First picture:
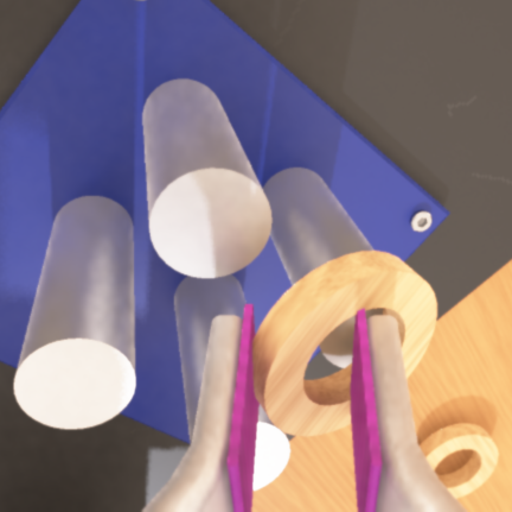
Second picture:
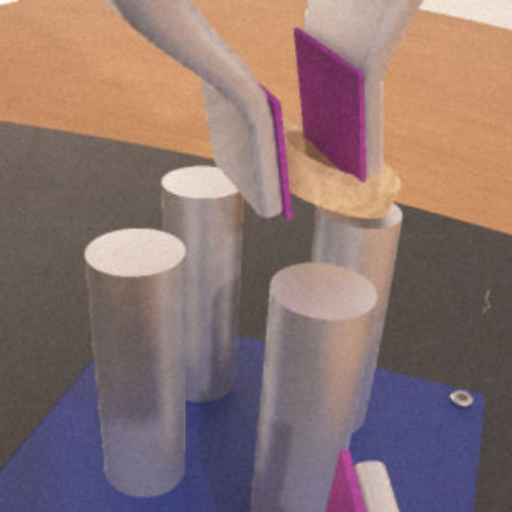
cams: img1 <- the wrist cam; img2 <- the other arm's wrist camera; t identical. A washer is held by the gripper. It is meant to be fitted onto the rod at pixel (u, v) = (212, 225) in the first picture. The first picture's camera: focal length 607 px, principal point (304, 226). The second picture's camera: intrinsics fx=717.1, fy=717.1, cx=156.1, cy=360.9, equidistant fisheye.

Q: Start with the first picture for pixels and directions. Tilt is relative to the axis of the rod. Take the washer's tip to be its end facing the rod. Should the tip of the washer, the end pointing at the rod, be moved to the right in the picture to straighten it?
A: Yes
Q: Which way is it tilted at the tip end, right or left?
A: left
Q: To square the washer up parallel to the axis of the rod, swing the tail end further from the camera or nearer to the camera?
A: nearer
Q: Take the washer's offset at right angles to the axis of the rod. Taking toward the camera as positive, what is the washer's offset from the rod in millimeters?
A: -18.7 mm
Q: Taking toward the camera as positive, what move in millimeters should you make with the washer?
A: 18.7 mm
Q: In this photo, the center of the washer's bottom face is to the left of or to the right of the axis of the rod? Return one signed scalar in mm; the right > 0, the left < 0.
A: 9.2
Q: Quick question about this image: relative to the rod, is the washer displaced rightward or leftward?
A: It's displaced rightward.
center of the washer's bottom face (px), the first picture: (335, 333)
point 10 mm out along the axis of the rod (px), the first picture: (223, 266)
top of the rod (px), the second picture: (203, 181)
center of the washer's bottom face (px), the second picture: (318, 177)
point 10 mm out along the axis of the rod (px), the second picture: (203, 128)
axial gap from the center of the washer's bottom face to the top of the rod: 4.9 mm
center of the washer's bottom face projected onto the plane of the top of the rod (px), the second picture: (315, 204)
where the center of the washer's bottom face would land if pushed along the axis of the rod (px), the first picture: (324, 312)
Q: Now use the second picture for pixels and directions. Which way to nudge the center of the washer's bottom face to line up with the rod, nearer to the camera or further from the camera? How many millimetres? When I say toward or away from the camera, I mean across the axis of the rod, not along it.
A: further, 7.1 mm
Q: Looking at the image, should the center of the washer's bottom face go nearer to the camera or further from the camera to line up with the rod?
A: further
